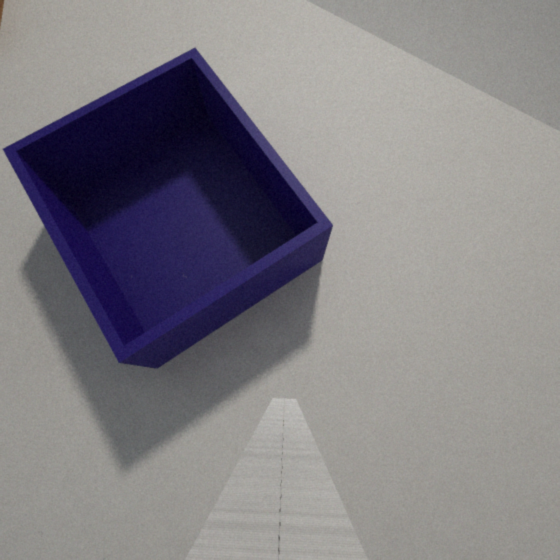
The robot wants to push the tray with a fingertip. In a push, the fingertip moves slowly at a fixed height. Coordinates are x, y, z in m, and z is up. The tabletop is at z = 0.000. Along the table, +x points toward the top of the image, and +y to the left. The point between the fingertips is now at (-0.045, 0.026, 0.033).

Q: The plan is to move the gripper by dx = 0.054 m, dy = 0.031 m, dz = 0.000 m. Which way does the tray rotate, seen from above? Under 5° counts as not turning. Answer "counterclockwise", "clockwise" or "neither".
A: neither

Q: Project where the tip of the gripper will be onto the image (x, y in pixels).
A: (201, 259)

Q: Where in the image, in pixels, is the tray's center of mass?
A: (179, 214)

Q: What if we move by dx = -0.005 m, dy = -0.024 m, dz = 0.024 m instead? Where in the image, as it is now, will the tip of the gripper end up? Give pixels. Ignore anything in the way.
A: (375, 438)

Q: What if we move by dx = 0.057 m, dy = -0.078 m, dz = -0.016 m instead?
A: (473, 263)
